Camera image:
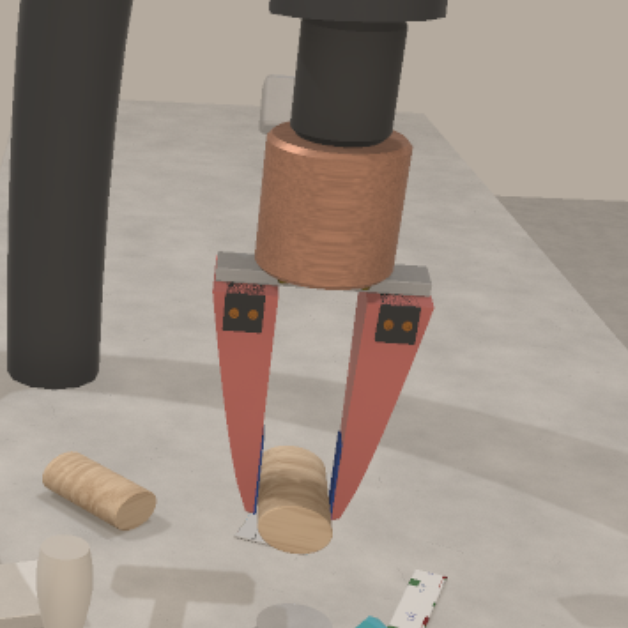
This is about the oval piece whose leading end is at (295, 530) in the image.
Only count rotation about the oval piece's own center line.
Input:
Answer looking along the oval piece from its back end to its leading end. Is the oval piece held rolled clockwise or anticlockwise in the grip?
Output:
anticlockwise
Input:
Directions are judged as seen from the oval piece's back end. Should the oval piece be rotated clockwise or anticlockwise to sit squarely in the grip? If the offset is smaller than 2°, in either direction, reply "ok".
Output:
clockwise
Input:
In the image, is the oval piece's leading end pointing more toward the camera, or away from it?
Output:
toward
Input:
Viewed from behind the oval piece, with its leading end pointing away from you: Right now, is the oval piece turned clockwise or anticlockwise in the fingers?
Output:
anticlockwise
